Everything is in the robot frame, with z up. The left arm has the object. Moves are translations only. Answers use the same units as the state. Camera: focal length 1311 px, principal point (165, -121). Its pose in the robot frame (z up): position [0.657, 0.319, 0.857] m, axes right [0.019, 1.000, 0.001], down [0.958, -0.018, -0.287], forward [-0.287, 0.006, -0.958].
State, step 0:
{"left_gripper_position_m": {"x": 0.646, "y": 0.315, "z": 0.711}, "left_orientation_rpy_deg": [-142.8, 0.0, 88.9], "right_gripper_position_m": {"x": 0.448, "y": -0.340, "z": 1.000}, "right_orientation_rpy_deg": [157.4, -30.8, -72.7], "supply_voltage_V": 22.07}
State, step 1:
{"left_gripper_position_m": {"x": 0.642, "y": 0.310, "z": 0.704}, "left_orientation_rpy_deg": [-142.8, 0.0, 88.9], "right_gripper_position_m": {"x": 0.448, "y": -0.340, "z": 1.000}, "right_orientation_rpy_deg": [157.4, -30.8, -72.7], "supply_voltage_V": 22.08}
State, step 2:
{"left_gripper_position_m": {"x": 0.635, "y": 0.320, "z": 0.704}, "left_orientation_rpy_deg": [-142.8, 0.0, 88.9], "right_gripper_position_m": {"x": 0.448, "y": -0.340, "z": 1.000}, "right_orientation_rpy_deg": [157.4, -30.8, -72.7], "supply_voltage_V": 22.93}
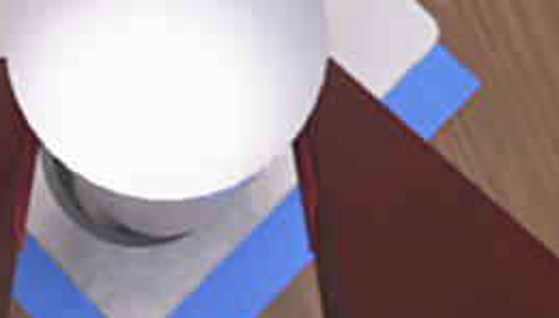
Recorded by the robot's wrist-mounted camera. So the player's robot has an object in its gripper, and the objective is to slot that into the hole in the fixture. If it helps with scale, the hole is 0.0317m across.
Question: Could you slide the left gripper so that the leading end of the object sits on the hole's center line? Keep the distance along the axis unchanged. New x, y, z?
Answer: {"x": 0.633, "y": 0.316, "z": 0.704}
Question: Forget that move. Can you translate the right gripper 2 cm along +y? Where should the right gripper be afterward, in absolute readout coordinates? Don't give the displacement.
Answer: {"x": 0.448, "y": -0.320, "z": 1.000}
